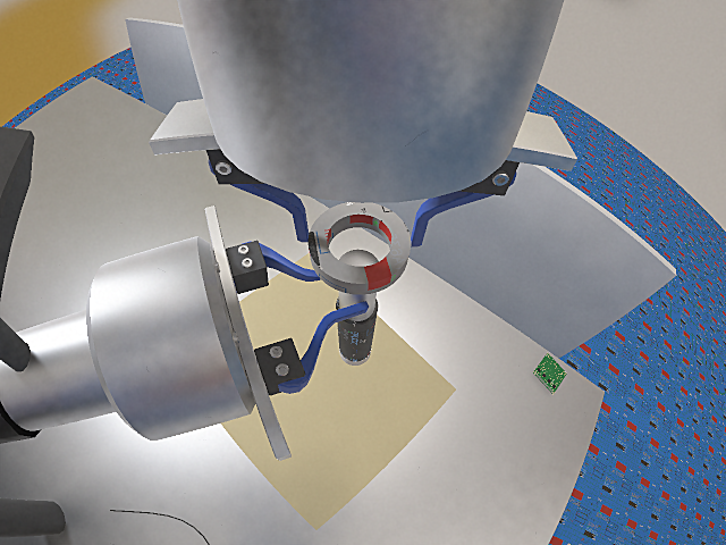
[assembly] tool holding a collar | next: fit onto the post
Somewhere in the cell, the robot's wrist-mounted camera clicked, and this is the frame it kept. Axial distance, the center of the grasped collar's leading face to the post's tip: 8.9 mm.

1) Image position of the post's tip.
(358, 267)
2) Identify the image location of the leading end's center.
(359, 251)
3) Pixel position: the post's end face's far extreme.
(359, 249)
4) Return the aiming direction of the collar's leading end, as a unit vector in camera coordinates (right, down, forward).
[-0.01, 0.51, 0.86]
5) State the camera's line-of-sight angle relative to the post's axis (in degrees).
32.7°
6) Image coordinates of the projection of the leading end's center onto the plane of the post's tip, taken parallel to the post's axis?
(358, 262)
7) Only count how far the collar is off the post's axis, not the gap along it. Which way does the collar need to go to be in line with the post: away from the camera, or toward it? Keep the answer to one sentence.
It needs to go toward the camera.
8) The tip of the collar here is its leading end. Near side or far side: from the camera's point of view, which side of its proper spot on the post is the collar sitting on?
Far side
